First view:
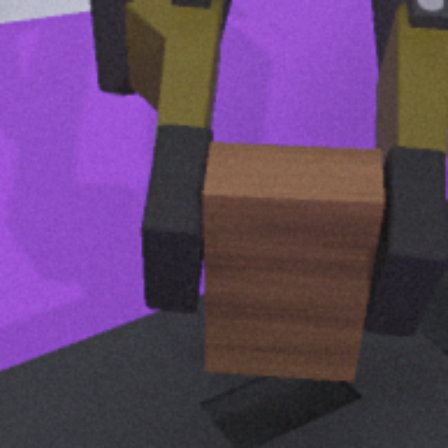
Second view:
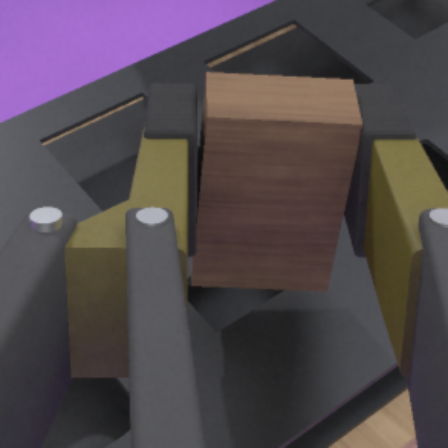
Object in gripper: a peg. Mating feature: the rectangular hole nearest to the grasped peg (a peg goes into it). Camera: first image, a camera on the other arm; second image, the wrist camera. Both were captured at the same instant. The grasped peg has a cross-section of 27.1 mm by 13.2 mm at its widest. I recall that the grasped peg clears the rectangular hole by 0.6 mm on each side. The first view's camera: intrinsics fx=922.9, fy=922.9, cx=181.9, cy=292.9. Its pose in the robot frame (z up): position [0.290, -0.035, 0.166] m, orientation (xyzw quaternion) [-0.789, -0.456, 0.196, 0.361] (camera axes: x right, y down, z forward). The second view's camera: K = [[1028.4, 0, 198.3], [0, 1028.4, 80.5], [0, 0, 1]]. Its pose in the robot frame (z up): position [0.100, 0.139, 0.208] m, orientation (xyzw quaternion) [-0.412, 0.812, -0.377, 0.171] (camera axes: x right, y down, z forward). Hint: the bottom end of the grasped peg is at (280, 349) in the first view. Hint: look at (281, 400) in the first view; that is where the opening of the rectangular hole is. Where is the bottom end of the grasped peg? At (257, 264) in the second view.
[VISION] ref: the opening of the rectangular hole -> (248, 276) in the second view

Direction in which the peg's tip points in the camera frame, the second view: [-0.07, 0.80, 0.59]
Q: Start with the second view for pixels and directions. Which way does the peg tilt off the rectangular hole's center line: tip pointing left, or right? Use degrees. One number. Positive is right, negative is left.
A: -2
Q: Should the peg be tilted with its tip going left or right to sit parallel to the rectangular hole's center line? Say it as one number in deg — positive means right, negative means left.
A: 2
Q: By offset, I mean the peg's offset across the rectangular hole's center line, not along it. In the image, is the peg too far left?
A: No
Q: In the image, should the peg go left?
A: Yes
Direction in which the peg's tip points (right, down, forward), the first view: [0.03, 0.69, 0.72]
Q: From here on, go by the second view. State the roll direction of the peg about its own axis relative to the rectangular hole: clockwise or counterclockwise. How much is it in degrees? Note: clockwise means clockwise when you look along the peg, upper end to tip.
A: 37° clockwise
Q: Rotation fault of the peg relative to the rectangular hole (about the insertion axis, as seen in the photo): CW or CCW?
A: CW
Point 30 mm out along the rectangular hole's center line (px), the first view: (297, 281)
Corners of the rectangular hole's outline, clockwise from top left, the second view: (174, 285), (277, 225), (320, 267), (216, 332)
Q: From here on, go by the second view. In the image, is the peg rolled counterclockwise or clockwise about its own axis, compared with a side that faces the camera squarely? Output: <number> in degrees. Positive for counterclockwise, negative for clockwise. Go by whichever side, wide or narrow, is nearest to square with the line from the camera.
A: 9
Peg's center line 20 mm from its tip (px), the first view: (286, 273)
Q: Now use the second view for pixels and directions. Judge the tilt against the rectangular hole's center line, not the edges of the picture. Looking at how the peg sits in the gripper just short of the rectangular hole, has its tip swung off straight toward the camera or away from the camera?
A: Its tip has swung 5° toward the camera.
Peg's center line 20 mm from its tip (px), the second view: (268, 190)
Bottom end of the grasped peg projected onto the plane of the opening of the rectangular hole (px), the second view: (254, 292)
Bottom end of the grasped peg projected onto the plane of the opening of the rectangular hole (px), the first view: (276, 383)
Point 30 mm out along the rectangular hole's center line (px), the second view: (258, 178)
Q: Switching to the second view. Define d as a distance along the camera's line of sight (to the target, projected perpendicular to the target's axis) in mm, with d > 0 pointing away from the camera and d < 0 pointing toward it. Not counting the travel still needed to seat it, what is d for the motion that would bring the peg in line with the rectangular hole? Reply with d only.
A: 4.0
